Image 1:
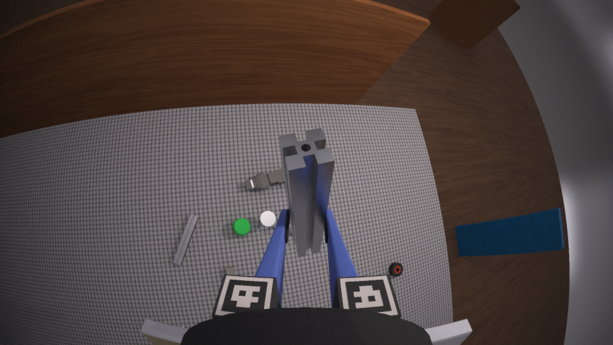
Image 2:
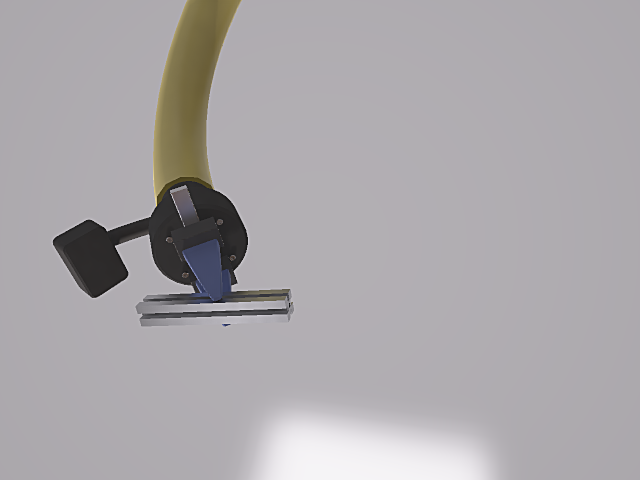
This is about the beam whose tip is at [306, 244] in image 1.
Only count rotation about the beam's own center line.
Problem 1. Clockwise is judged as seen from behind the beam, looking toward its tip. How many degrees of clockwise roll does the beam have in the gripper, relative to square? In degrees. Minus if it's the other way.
-15
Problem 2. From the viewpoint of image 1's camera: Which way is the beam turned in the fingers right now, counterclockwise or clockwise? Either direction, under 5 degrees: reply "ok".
Counterclockwise
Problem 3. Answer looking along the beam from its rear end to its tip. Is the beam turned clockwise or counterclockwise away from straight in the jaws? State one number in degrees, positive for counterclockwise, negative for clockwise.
+15
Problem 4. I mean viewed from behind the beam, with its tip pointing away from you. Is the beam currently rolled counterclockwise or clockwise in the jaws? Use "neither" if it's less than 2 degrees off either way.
Counterclockwise
